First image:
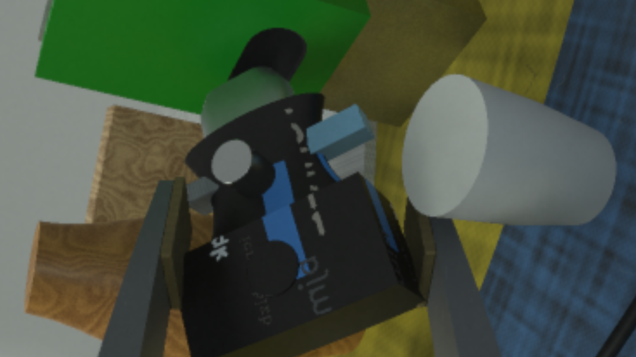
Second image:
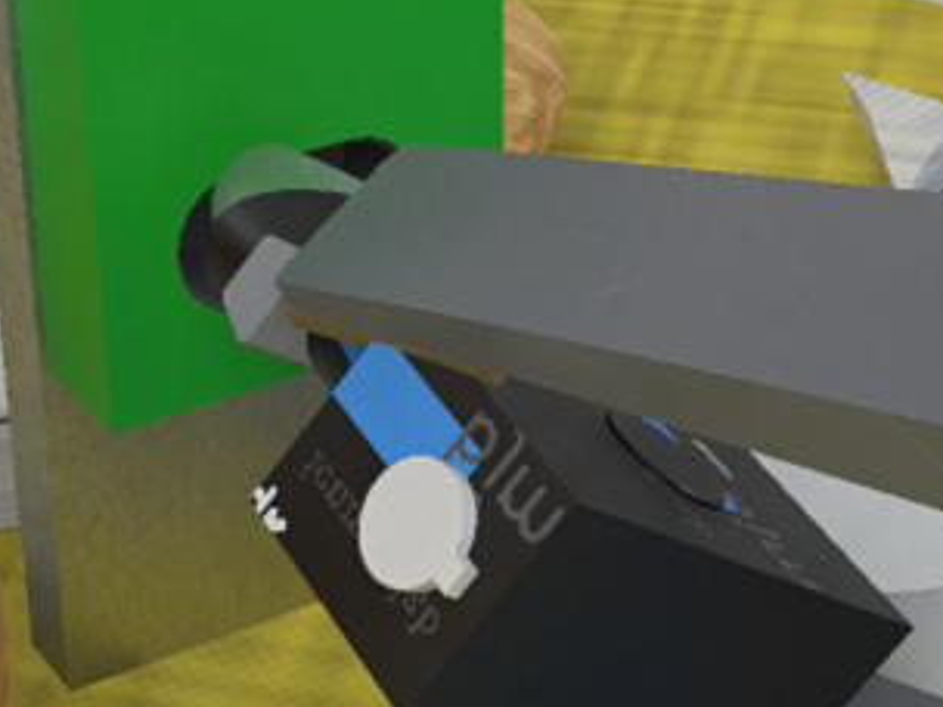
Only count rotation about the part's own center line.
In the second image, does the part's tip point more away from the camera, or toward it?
Away
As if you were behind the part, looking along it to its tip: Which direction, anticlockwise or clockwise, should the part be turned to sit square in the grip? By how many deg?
Clockwise, 26°
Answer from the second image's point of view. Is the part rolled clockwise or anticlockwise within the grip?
Anticlockwise
